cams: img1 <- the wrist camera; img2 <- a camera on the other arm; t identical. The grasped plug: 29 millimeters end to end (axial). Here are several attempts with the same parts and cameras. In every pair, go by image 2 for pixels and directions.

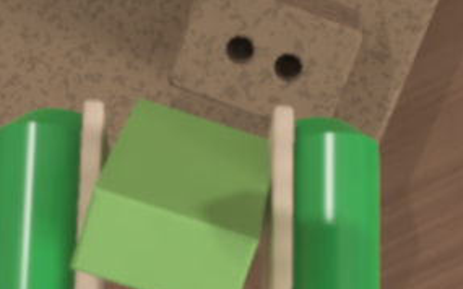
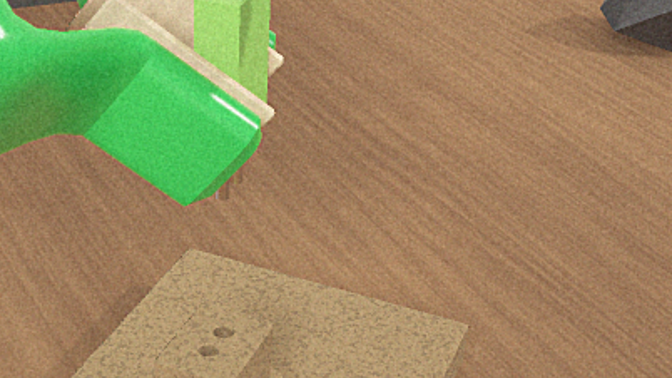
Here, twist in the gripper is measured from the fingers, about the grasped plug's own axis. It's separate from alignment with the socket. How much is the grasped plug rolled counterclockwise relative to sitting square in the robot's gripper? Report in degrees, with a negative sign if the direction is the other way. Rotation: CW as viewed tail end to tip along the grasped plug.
-15
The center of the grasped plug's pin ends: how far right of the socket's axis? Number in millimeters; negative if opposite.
1
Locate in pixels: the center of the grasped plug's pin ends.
(229, 188)
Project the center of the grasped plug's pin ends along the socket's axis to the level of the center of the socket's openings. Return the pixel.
(220, 328)

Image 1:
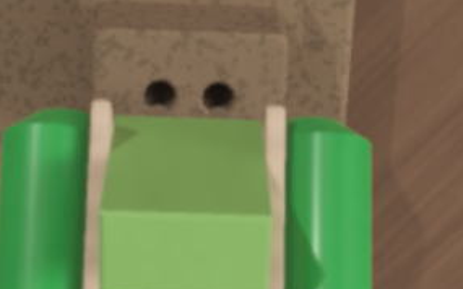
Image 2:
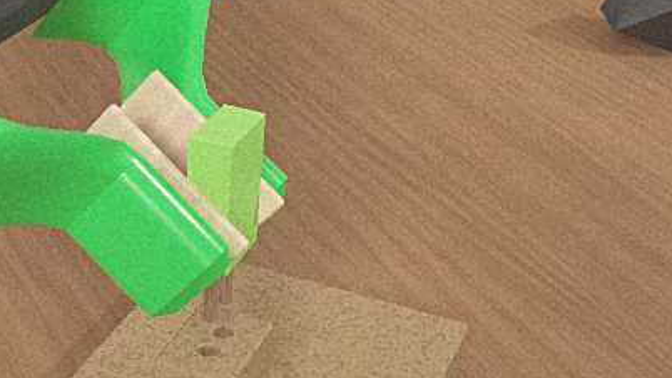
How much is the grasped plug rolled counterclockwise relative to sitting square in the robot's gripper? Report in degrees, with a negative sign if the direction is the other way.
0
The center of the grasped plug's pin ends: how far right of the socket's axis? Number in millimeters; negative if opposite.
0
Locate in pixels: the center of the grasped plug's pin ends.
(217, 309)
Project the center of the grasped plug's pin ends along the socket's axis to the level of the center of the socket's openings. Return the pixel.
(215, 339)

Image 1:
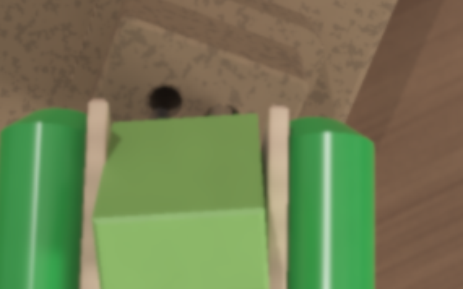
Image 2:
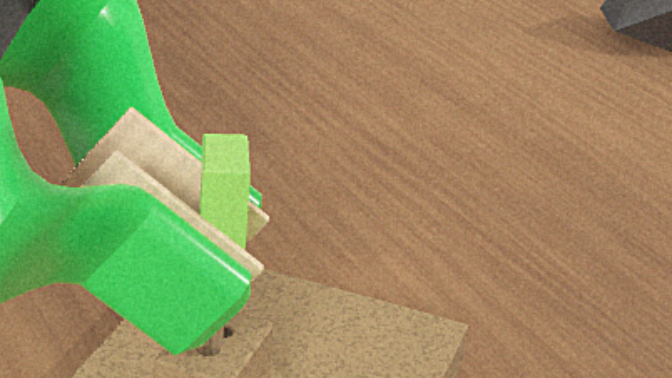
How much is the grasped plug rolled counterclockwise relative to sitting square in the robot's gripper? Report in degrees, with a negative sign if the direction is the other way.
6
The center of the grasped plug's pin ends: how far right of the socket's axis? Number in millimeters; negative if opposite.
0
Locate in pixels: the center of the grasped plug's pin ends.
(215, 334)
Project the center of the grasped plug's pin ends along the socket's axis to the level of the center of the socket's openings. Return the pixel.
(215, 338)

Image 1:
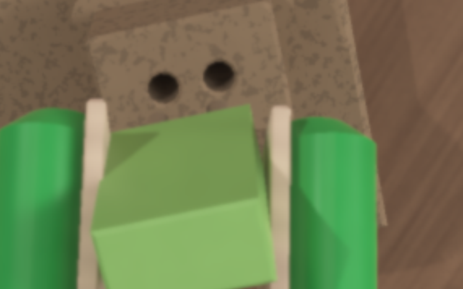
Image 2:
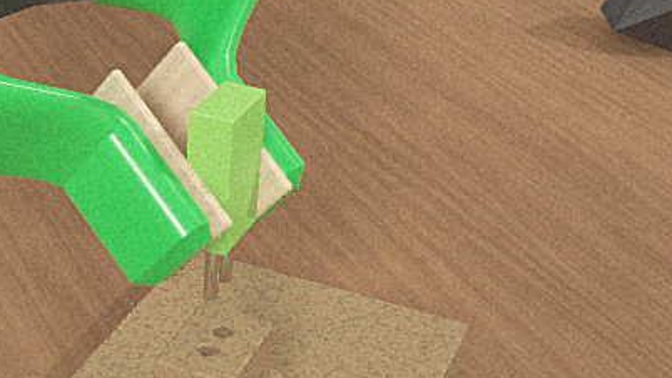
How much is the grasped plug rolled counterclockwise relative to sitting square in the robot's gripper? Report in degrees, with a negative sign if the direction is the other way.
14
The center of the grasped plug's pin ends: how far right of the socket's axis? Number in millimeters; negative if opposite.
0
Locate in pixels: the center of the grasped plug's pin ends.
(217, 288)
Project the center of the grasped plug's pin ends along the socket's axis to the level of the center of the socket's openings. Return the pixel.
(214, 338)
